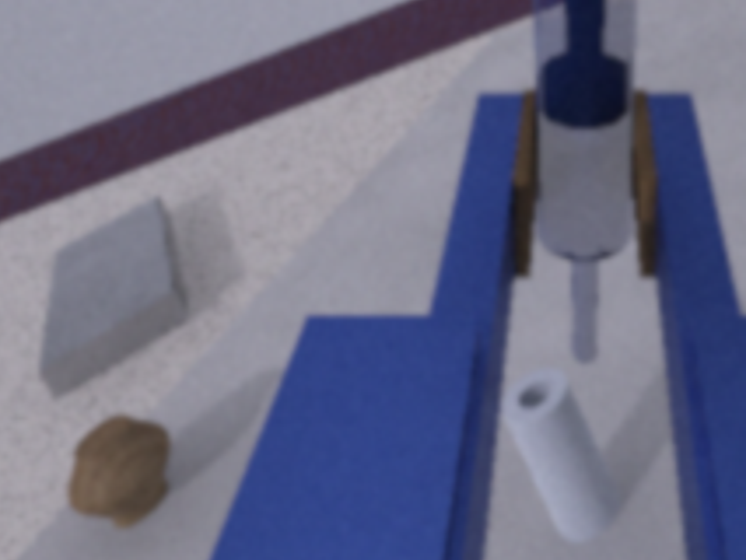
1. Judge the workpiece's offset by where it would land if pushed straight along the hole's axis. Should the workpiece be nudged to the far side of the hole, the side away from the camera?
Yes
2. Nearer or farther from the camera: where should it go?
farther
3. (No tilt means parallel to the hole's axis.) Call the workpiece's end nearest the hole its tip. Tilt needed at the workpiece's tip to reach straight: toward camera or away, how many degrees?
Toward, 11°
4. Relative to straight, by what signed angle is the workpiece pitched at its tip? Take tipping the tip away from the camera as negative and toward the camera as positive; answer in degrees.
-11°
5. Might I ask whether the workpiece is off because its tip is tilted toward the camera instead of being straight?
No
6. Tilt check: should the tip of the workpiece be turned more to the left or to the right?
right
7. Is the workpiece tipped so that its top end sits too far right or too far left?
right
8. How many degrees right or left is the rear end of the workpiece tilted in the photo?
19° right.
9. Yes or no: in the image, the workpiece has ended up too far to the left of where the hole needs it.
No
